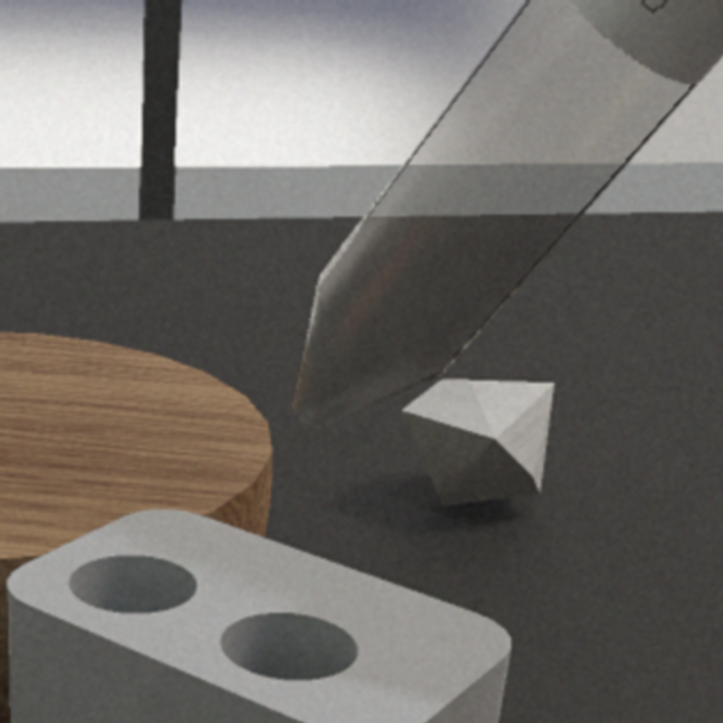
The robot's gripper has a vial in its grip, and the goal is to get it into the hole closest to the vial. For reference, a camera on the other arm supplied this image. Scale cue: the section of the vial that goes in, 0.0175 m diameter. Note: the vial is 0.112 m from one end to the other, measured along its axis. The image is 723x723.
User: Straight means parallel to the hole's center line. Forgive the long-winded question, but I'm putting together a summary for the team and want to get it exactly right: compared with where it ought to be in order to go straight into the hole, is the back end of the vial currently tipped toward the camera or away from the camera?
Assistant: Toward

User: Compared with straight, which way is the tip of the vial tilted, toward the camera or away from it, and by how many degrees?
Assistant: Away from the camera, 19°

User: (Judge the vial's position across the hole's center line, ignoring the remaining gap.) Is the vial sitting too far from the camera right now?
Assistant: No

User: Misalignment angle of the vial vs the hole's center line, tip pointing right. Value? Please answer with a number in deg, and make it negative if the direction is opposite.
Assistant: -28

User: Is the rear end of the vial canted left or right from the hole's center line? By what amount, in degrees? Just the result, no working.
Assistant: Right, 28°

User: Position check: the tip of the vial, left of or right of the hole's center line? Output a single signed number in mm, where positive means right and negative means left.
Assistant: 0

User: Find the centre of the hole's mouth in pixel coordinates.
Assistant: (289, 645)

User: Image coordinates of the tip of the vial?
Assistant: (309, 413)

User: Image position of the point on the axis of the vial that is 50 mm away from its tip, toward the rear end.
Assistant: (589, 68)

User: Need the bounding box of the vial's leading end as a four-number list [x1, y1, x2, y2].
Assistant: [293, 399, 324, 428]

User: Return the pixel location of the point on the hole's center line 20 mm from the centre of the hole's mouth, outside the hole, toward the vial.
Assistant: (301, 504)

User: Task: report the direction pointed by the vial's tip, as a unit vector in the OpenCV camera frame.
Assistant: [-0.47, 0.55, 0.69]

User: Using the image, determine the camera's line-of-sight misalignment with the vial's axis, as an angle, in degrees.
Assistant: 56°

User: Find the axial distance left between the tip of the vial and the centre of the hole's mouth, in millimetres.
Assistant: 32 mm

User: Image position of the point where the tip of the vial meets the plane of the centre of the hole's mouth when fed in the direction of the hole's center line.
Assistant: (288, 649)
